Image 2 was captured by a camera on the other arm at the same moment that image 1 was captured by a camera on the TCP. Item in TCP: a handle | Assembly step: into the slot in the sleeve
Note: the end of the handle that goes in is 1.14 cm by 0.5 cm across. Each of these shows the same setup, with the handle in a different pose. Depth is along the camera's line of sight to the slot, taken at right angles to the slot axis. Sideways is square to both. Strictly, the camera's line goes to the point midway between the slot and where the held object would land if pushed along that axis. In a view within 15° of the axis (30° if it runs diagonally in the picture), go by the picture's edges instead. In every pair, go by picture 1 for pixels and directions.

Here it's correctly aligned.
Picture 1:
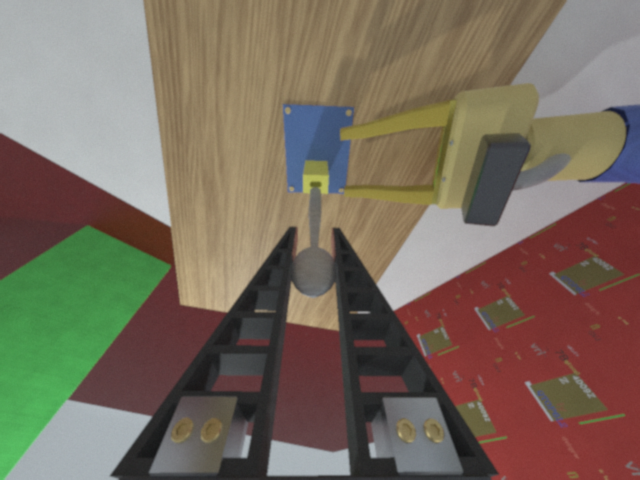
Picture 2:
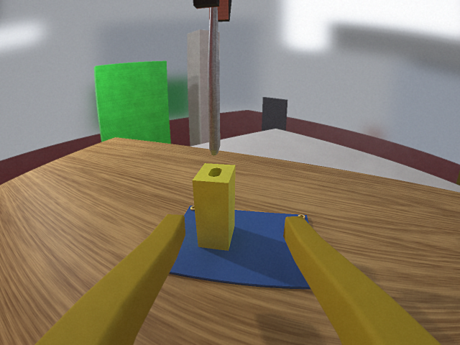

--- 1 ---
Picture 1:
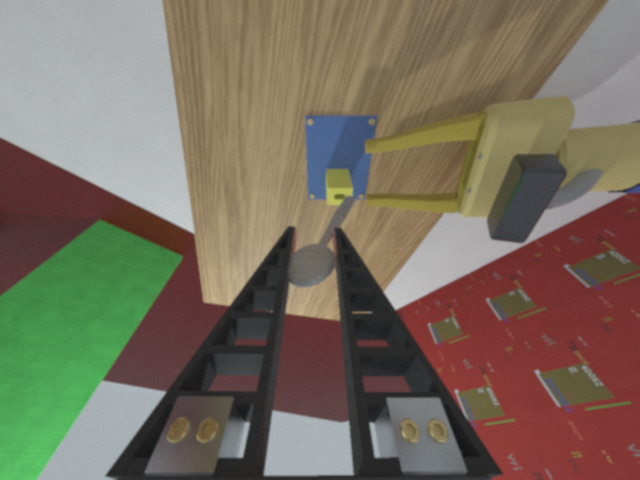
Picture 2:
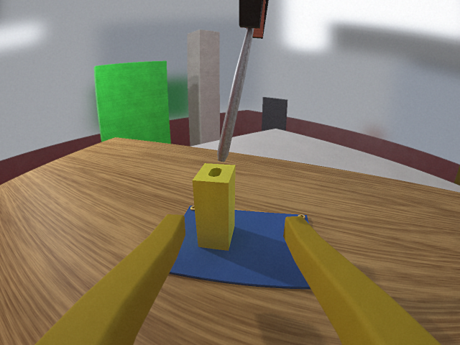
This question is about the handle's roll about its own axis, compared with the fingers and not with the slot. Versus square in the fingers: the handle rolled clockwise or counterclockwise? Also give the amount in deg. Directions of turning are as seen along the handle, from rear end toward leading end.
Clockwise, 2°
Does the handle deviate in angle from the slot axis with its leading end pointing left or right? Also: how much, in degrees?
Right, 16°
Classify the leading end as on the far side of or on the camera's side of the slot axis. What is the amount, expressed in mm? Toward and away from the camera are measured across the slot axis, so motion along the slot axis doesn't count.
Camera's side, 3.2 mm
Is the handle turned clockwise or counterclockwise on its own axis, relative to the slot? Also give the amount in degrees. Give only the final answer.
Clockwise, 2°
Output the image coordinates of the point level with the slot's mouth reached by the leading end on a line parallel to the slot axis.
(350, 191)
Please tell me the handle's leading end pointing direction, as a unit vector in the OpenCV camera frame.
[0.32, -0.49, 0.81]
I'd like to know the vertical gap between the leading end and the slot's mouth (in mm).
11.3 mm

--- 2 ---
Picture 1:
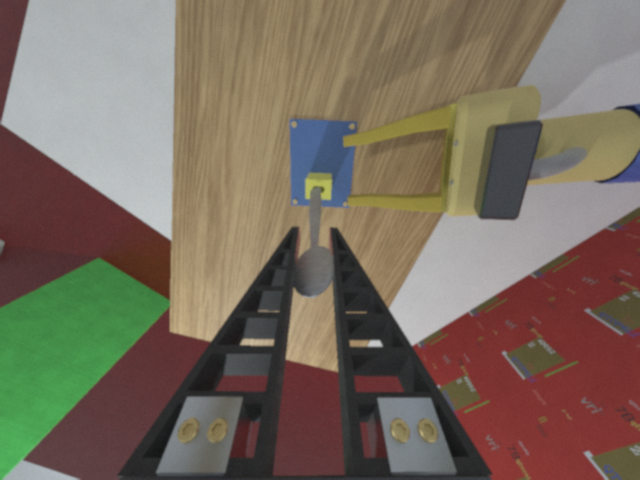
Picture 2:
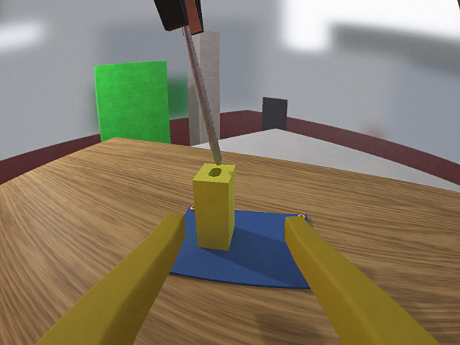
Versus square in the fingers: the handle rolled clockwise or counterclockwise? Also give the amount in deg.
Counterclockwise, 22°
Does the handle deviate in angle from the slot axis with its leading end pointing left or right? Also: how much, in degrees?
Left, 2°
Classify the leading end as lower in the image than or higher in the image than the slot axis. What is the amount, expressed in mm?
Higher, 1.6 mm
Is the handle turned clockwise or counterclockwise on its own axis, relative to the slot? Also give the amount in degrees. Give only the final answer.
Counterclockwise, 22°
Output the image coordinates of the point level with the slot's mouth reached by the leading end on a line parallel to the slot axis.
(315, 188)
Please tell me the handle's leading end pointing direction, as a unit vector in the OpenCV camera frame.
[-0.01, -0.60, 0.80]
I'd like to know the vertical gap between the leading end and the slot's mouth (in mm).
4.7 mm

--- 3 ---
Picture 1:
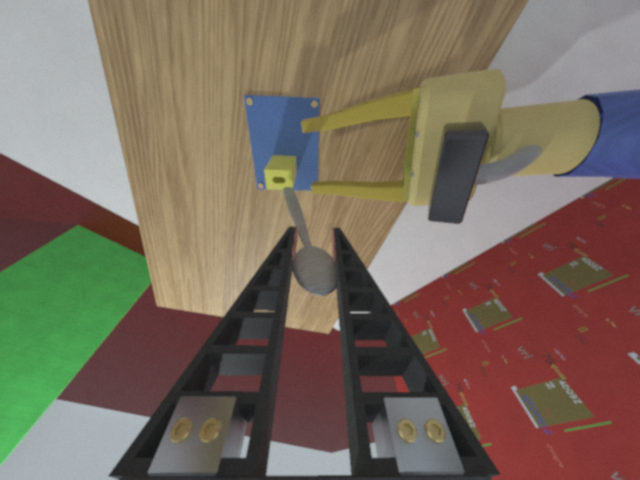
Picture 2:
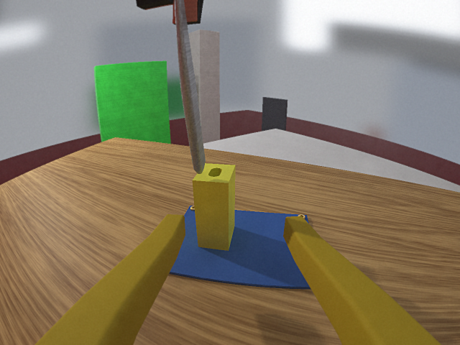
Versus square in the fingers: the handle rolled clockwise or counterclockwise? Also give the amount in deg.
Clockwise, 1°
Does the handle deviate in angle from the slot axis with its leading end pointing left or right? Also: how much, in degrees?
Left, 14°
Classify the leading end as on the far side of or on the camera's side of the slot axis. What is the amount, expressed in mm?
Far side, 3.0 mm
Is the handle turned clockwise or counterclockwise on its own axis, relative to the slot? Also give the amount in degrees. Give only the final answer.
Clockwise, 1°
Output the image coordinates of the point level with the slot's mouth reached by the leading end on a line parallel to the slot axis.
(288, 186)
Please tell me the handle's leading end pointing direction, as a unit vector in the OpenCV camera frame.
[-0.26, -0.59, 0.76]
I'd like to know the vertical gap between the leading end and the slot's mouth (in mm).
4.4 mm
